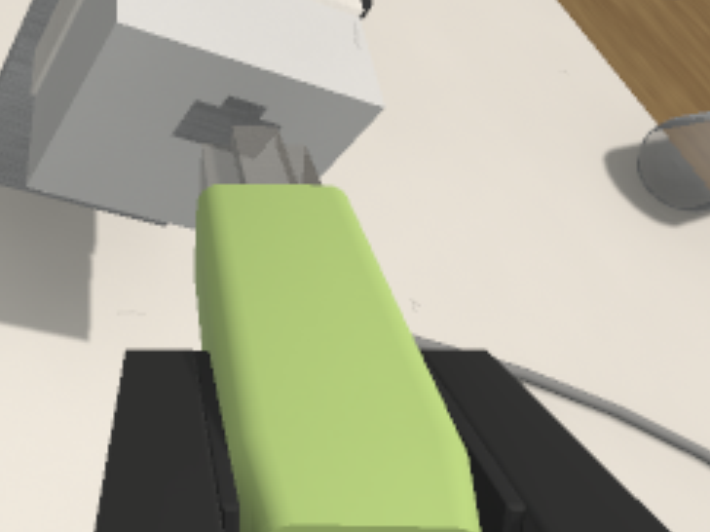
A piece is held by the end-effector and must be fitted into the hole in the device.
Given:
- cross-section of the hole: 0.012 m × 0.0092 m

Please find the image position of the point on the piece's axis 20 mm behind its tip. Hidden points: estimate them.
(276, 264)
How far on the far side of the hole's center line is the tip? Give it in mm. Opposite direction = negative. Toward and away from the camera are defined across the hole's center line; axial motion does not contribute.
-4
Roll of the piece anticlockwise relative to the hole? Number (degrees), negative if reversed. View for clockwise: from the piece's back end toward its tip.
22.9
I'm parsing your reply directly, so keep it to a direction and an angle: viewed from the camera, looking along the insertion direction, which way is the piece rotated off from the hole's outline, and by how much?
counterclockwise 22.9°
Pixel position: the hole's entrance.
(226, 130)
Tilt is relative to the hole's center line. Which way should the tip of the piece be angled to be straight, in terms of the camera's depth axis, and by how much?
Toward the camera, 24.6°
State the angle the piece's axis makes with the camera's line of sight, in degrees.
26.7
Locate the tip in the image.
(251, 170)
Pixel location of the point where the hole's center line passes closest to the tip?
(233, 195)
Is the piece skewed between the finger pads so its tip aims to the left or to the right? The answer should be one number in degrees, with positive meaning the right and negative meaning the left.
1.1
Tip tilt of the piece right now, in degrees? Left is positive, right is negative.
+3.0°
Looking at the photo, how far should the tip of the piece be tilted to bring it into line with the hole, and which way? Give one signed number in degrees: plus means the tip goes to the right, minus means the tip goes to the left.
3.0°
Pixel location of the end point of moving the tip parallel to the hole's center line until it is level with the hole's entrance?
(242, 104)
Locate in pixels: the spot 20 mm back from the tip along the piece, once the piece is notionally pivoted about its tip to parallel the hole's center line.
(271, 328)
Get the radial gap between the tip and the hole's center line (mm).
5
